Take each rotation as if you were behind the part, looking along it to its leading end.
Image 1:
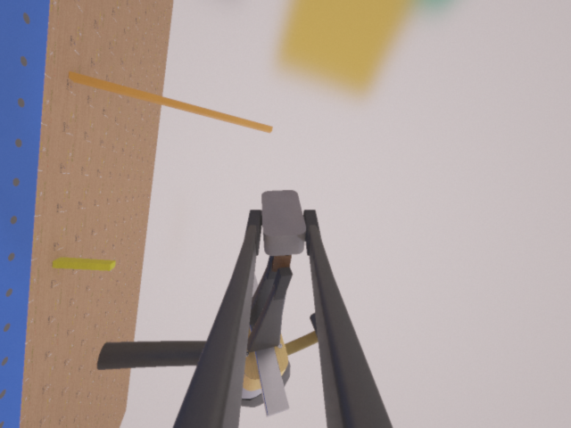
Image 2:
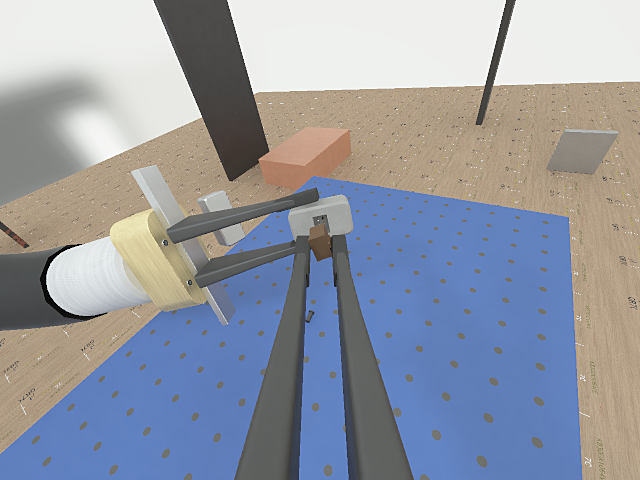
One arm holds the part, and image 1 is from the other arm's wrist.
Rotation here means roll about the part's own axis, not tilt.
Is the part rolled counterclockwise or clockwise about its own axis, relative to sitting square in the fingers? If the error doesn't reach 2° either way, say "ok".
Counterclockwise
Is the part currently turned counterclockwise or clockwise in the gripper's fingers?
Counterclockwise
